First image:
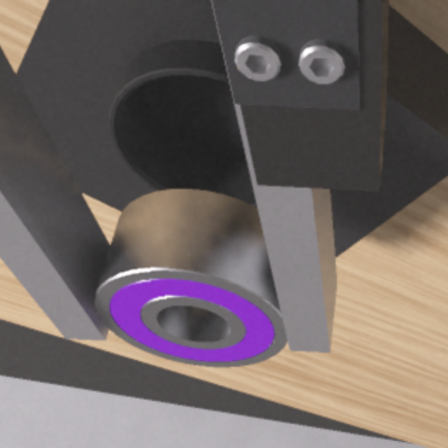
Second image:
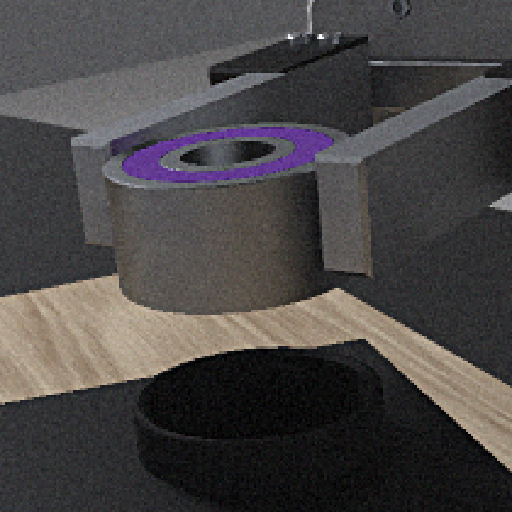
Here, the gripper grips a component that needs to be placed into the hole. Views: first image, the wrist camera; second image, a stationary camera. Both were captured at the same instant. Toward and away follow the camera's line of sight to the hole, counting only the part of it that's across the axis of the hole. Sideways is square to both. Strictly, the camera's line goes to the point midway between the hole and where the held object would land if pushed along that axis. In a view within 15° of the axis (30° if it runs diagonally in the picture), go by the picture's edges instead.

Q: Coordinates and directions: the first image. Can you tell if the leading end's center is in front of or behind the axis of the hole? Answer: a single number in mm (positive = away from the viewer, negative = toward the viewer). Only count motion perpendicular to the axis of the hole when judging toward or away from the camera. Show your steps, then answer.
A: The first image: leading end at (210, 250), hole at (208, 150)
The second image: leading end at (239, 271), hole at (256, 390)
Let g be the gap along the axis, d the offset away from the first image's camera, and s the offset to the right in the first image
s ≈ 5.9 mm
In the first image it looks 22.3 mm out along the axis: 0.73 g + 0.69 d - 0.02 s = 22.3
In the second image it looks 21.2 mm out along the axis: 0.93 g - 0.2 d - 0.31 s = 21.2
Solving: g = 25.9 mm, d = 5.1 mm
So: 5.1
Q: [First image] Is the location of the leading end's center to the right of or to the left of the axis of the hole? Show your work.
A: Leading end at (210, 250), hole at (208, 150)
Gap along the axis ≈ 26.0 mm
Pushed straight in, it lands at (228, 170)
Its miss has a component of 24.1 px to the right
Scale that way ≈ 4.08 px/mm
Offset = 24.1 / 4.08 = 5.9 mm
So: Right
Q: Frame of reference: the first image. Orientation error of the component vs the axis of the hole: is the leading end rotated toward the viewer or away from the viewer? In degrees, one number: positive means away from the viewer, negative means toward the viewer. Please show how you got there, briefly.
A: Leading end at (210, 250)
20 mm back along its center line: (194, 321)
If it were straight, that would be at (194, 320)
The difference has a component of 0.8 px away from the viewer
At about 2.2 px/mm, that's 0.8 / 2.2 = 0.4 mm
Its rear end leans asin(0.4 / 20) = 1° that way, so its leading end points toward the viewer
So: -1
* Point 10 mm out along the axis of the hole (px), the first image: (201, 180)
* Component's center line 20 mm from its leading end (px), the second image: (228, 158)
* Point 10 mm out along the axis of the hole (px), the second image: (251, 341)
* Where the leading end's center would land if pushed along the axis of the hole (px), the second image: (251, 406)
